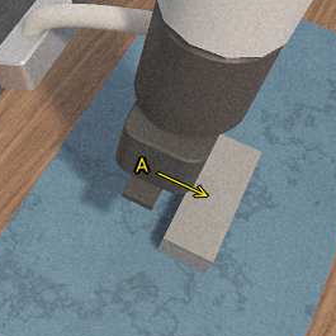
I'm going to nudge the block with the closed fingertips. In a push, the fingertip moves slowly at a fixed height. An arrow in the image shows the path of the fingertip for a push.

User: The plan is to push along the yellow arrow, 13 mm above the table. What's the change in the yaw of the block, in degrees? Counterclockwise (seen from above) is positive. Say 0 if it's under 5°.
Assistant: 0
